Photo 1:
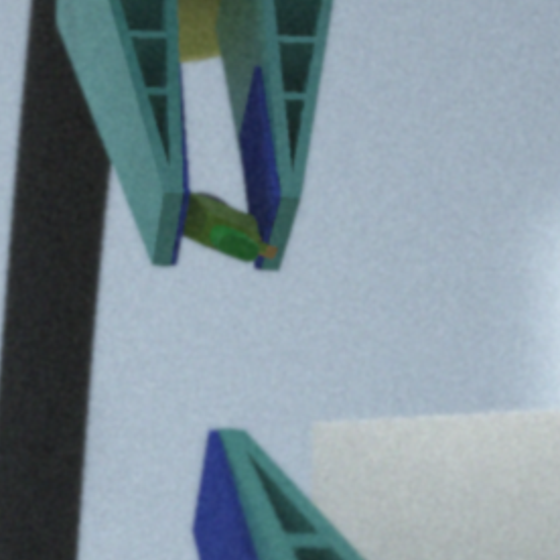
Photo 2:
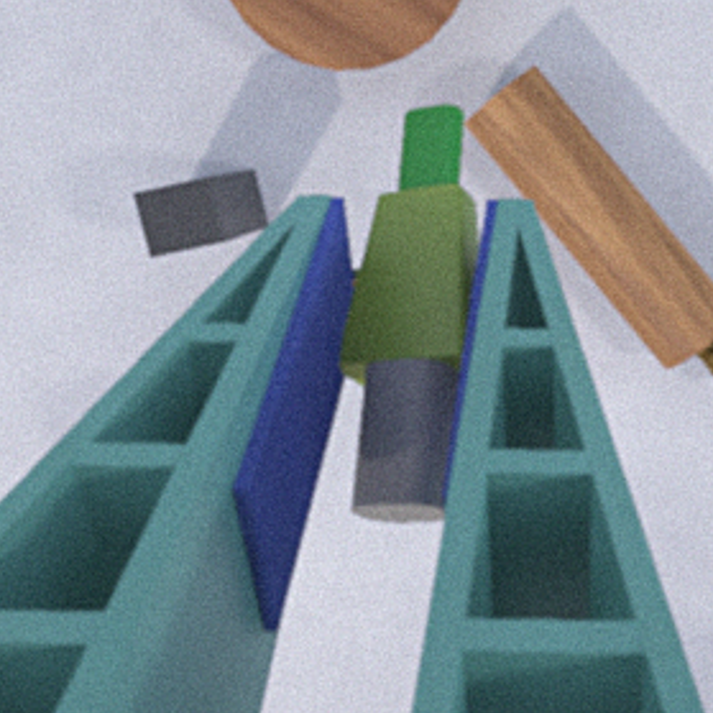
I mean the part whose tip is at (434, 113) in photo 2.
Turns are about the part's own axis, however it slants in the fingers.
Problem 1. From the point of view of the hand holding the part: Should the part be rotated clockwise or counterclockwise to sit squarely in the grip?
clockwise
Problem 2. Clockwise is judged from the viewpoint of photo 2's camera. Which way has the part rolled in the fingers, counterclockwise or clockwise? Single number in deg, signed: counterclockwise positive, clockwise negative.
18
